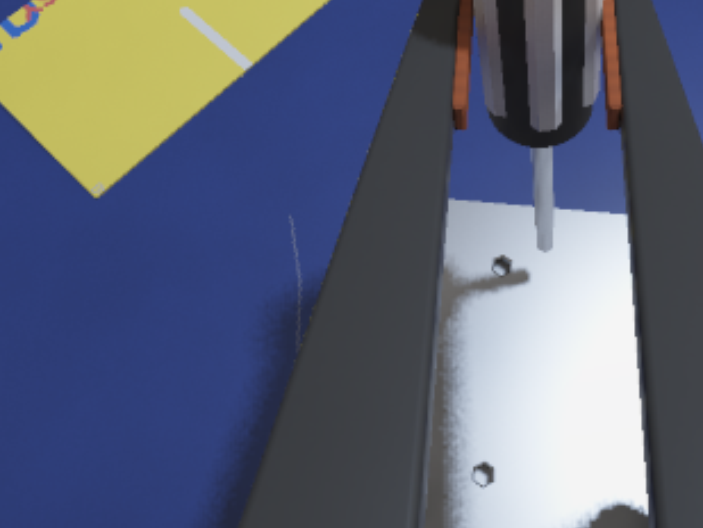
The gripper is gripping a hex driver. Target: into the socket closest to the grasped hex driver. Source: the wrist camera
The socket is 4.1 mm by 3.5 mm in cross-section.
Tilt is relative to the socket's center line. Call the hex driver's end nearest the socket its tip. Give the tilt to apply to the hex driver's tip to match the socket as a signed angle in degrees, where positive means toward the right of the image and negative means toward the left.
-5°
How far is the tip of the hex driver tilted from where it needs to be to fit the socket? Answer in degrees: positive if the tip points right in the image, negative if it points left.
+5°
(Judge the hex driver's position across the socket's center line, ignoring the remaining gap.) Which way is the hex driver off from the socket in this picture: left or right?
right
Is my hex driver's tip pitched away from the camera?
No.
